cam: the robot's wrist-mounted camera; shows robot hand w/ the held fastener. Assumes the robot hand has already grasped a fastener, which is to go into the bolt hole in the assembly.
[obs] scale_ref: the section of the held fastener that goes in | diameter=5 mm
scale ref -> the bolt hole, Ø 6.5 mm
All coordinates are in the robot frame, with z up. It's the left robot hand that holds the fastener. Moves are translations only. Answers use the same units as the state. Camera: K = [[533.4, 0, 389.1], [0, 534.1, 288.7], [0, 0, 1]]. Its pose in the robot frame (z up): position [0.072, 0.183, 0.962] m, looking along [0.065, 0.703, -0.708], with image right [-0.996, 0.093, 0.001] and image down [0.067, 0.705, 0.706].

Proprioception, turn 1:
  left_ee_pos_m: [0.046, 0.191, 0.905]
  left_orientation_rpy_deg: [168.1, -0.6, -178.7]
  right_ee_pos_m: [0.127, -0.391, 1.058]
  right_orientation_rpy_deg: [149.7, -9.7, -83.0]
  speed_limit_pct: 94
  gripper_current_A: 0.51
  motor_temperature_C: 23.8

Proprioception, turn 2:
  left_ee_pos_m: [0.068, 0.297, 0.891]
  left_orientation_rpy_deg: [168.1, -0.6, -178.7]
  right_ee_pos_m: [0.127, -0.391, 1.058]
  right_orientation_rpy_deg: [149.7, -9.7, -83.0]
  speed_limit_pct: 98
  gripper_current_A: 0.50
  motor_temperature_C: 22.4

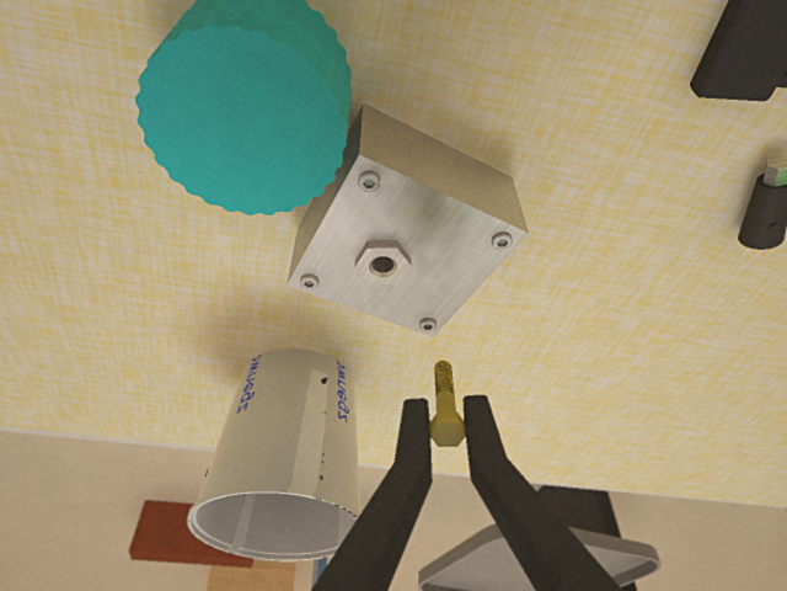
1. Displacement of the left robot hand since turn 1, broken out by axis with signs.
[0.022, 0.106, -0.014]
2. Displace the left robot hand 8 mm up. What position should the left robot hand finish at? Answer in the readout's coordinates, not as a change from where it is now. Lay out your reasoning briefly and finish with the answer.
Now at [0.068, 0.297, 0.891]
Move by [0.000, 0.000, 0.008]
x: 0.068 + 0.000 = 0.068
y: 0.297 + 0.000 = 0.297
z: 0.891 + 0.008 = 0.899
Answer: [0.068, 0.297, 0.899]
